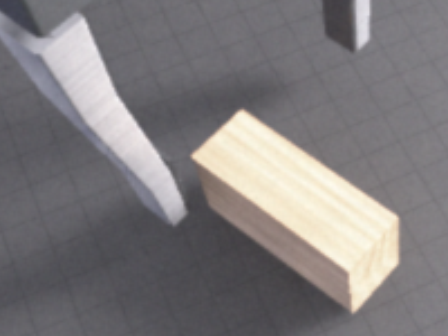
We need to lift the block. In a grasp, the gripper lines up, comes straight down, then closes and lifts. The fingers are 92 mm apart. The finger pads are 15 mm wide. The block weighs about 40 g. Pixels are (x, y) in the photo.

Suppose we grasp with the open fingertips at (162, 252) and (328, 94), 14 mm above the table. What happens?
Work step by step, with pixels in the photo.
Way in: clear.
The fingers overlap it by 21 mm from their tips.
Width at the pads: 26 mm
Once gripped, the pads press on it head-on.
Weight: about 40 g
Center of mass: (297, 211), 28 mm horizontally from the middle of where it's gripped
The pads can hold that.
Answer: It's held firmly, and lifts cleanly.
